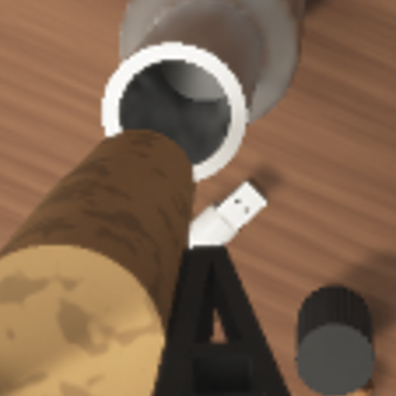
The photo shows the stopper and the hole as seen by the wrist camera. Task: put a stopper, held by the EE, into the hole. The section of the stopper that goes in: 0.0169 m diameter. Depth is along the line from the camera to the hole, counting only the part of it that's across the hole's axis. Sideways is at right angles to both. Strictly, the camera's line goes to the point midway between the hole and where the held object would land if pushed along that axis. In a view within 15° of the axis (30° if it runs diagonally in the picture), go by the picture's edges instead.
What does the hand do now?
It's lined up and straight, so push it straight in.
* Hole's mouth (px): (174, 114)
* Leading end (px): (138, 183)
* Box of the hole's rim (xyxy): [117, 58, 231, 169]
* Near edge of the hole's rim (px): (199, 65)
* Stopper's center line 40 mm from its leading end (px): (70, 322)
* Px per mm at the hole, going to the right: 6.6
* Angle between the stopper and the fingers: 8 deg
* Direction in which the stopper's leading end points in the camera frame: [0.01, -0.19, 0.98]
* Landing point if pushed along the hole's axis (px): (174, 114)
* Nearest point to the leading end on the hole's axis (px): (138, 184)
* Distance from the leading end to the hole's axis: 0.1 mm
